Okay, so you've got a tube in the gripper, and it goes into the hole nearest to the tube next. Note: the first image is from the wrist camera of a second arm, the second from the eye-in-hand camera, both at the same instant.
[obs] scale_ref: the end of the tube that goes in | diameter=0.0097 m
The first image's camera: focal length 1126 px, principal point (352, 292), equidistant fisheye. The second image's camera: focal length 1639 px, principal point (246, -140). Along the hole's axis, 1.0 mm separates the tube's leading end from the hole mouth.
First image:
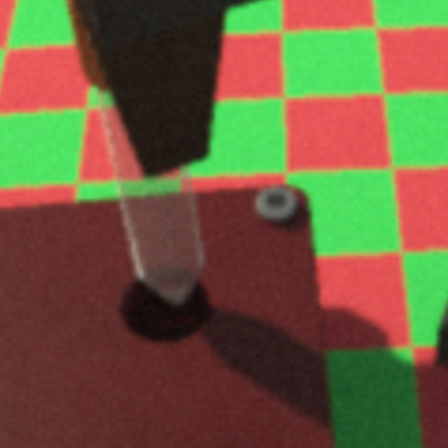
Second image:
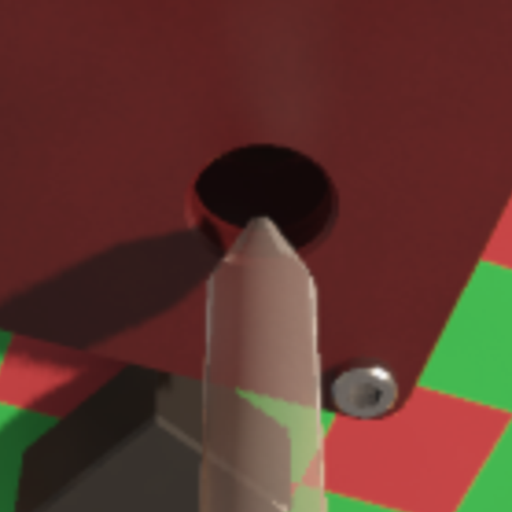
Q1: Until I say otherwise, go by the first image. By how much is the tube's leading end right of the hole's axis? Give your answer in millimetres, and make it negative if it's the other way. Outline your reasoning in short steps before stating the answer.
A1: Leading end at (177, 297), hole at (167, 304)
Gap along the axis ≈ 1.0 mm
Pushed straight in, it lands at (178, 300)
Its miss has a component of 11.1 px right
Scale that way ≈ 6.6 px/mm
Offset = 11.1 / 6.6 = 1.7 mm
Final answer: 1.7
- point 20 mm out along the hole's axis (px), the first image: (149, 221)
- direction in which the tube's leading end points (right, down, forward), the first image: [-0.01, 0.57, 0.82]
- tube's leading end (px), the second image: (260, 228)
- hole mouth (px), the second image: (261, 207)
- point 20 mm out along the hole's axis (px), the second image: (263, 358)
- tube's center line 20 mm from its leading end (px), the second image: (261, 382)
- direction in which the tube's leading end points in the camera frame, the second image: [0.00, -0.45, 0.89]
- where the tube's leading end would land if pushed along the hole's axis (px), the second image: (260, 221)
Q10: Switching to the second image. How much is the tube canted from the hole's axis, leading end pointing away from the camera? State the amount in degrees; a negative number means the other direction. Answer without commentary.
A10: 0
